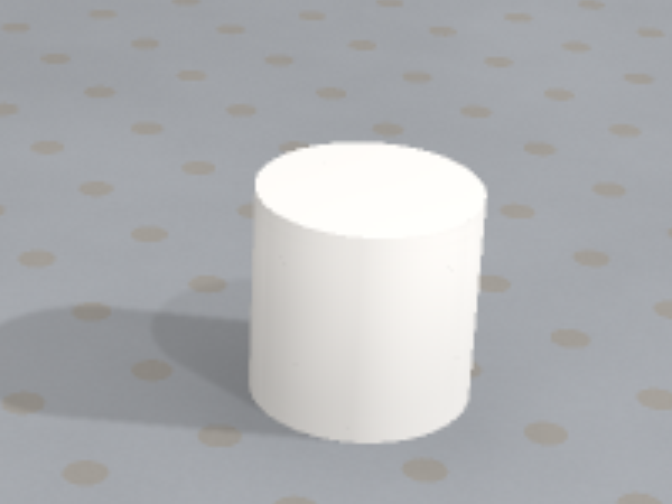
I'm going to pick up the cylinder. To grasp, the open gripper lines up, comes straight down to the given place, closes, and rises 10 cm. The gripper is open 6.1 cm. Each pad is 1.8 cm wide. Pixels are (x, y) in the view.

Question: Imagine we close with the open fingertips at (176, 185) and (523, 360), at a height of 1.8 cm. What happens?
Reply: It's held firmly, and lifts cleanly.
